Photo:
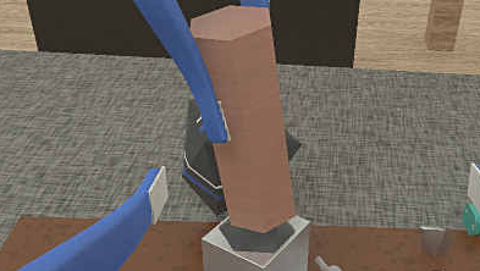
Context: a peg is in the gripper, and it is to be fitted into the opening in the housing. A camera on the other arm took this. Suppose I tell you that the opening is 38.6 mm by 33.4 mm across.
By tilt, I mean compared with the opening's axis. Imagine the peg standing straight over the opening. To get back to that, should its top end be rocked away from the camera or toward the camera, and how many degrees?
Away from the camera, 2 degrees.
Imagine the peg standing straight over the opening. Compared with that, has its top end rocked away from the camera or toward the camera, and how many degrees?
Toward the camera, 2 degrees.
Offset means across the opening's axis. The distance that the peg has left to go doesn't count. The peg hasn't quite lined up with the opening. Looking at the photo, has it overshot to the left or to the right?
It has overshot to the right.
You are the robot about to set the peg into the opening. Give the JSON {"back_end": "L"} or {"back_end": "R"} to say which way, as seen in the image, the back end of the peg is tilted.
{"back_end": "L"}
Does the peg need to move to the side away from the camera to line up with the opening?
No
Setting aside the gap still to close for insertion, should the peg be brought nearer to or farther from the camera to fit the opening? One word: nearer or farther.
nearer
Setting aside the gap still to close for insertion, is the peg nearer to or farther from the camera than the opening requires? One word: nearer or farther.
farther
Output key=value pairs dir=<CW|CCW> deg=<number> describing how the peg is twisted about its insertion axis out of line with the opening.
dir=CW deg=23
